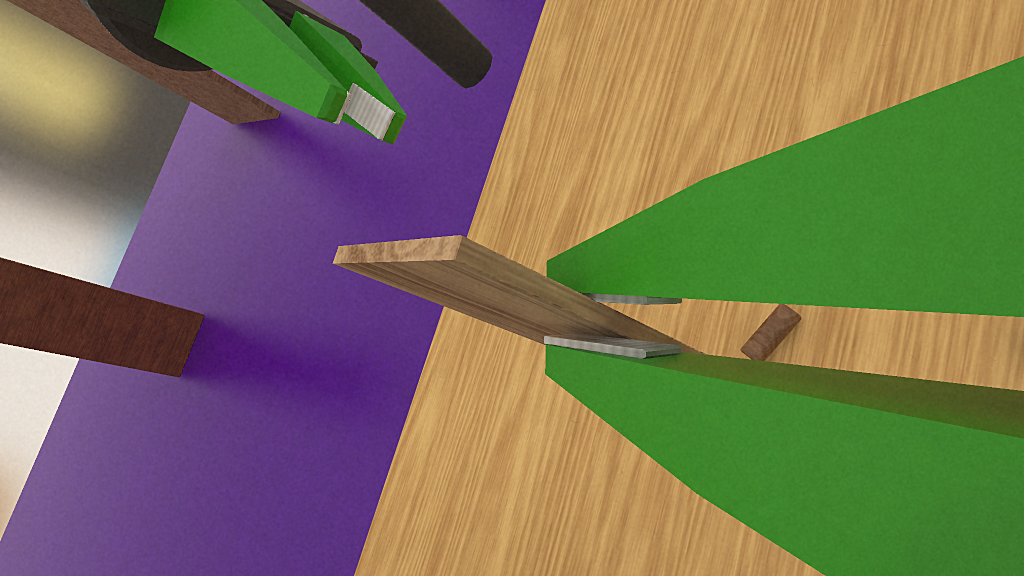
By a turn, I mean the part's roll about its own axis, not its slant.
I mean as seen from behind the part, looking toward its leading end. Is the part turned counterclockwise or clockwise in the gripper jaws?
clockwise

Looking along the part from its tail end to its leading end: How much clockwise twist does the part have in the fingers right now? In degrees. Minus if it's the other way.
19
